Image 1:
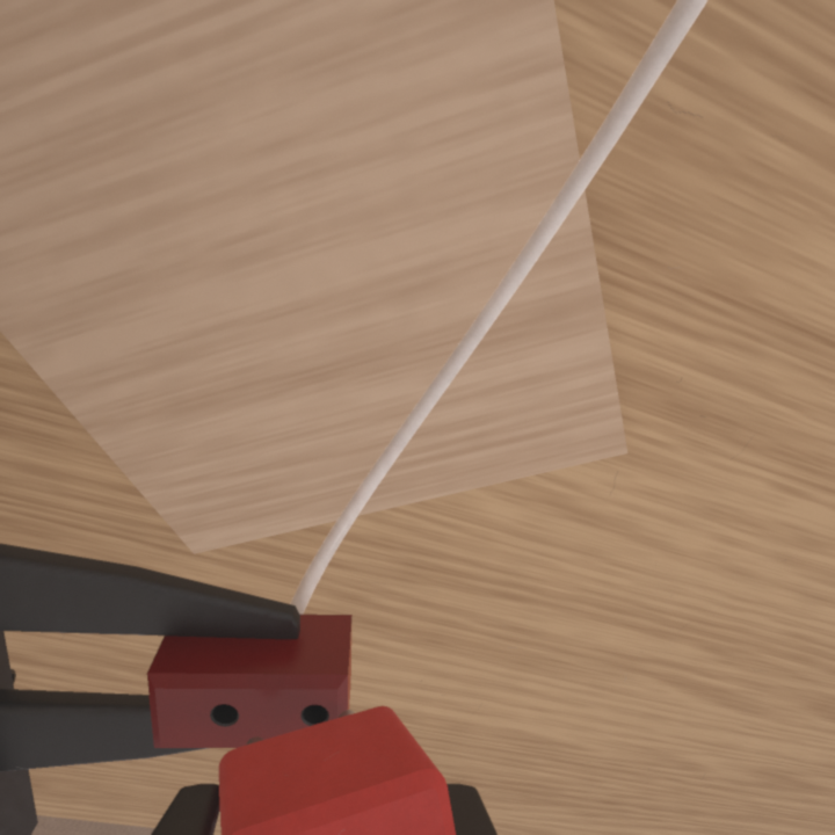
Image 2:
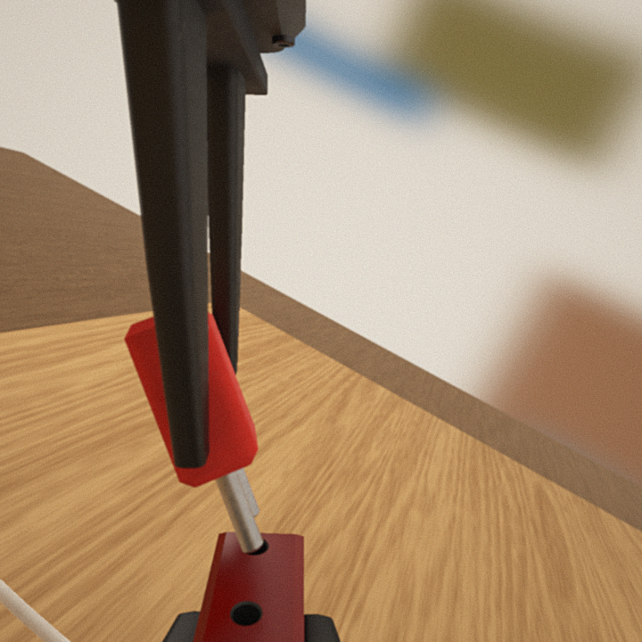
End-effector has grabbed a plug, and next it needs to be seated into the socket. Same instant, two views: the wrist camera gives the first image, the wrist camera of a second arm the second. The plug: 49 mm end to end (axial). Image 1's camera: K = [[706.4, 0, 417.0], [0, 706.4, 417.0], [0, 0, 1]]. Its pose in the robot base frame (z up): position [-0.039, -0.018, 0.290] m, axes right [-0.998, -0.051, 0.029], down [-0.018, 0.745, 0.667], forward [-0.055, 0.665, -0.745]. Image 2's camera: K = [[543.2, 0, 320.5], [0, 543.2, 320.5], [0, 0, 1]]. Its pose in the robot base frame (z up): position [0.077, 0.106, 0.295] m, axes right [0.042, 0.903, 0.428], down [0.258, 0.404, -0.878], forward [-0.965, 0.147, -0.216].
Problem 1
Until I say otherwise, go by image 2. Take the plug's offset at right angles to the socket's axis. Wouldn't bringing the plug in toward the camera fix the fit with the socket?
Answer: Yes
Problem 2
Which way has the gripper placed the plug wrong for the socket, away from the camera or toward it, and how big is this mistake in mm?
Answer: Away from the camera, 7 mm.
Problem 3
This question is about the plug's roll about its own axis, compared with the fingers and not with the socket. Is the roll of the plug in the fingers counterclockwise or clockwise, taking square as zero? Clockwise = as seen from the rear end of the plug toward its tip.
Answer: counterclockwise
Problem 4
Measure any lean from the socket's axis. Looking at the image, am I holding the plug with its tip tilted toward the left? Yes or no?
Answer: No
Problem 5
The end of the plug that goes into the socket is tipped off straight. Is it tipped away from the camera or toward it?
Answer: toward
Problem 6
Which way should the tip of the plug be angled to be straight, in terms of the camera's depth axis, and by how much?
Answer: Away from the camera, 16°
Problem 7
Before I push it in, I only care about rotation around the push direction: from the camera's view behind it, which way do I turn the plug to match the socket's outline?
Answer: Clockwise
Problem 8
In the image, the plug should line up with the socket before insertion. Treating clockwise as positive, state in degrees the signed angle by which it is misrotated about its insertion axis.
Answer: -9°
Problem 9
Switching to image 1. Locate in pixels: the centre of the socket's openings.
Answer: (270, 715)
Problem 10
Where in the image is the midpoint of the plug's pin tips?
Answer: (302, 733)
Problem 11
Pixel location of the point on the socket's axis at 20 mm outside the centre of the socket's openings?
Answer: (253, 794)
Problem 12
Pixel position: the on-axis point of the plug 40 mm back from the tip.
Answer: (336, 828)
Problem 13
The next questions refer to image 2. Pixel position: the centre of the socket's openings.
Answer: (251, 576)
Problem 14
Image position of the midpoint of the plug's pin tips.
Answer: (252, 531)
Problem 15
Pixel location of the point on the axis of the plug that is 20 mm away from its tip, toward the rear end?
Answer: (219, 444)
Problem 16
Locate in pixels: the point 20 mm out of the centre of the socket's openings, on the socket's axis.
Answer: (253, 490)
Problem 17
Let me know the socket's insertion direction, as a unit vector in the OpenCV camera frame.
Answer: [-0.06, 0.97, 0.26]
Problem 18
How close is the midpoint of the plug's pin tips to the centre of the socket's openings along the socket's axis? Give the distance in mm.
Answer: 5 mm
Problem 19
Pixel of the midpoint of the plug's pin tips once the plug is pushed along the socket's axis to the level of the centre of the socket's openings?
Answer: (252, 552)
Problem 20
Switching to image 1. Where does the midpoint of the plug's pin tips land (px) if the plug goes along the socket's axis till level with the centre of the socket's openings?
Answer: (305, 713)
